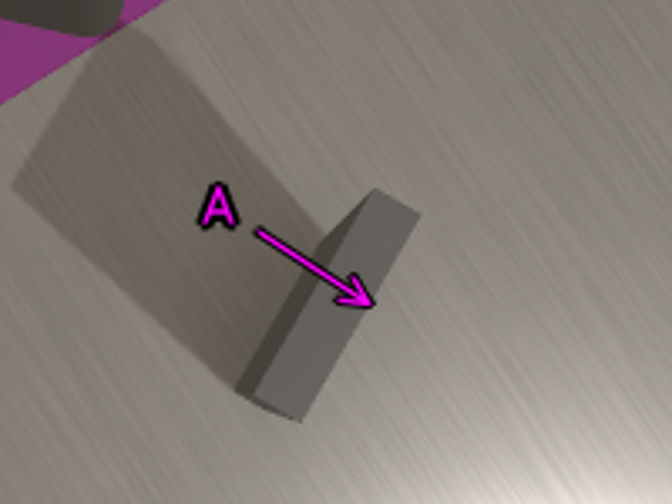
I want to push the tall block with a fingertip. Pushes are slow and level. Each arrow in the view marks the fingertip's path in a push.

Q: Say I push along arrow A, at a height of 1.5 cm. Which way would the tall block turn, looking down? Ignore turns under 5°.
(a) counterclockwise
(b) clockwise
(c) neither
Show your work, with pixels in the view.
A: The push goes from (258, 232) to (368, 303).
In the view, it goes mostly right.
The center of mass is at (311, 317). Projected to the push's height, it's at (296, 324).
The push's line passes above the center of mass.
Pushing right, above the center of mass, turns it clockwise.
Answer: b
